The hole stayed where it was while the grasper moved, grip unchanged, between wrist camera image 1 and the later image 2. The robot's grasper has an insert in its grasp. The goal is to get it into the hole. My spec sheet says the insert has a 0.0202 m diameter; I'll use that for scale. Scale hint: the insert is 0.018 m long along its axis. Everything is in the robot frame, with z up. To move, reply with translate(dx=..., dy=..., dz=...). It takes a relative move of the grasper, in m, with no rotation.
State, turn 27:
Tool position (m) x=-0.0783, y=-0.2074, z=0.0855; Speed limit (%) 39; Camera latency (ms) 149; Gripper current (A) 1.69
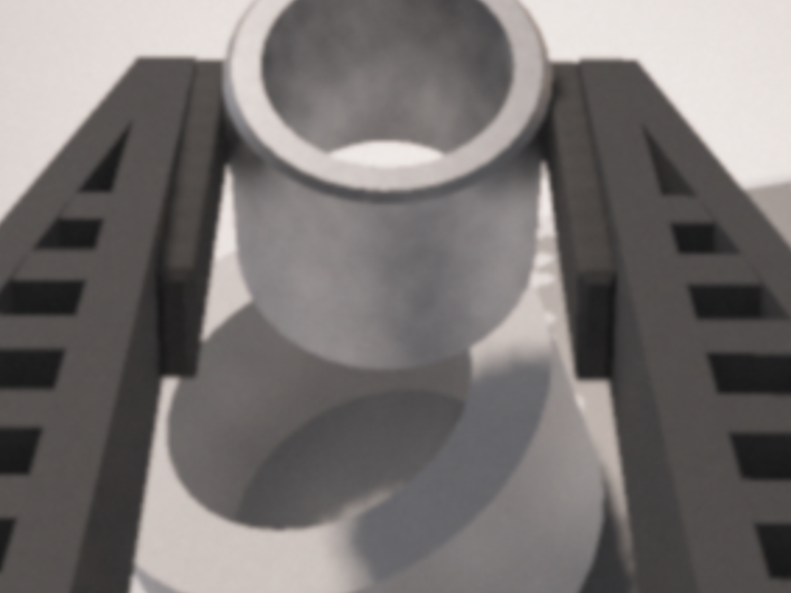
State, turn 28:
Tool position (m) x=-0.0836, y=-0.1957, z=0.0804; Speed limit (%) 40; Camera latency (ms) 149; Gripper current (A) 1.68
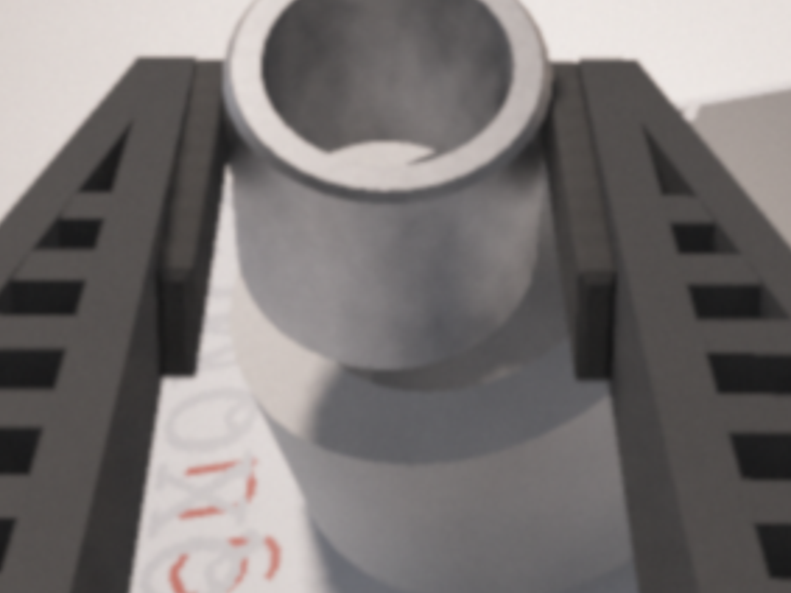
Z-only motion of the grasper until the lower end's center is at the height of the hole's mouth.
translate(dx=0.0000, dy=0.0000, dz=-0.0078)
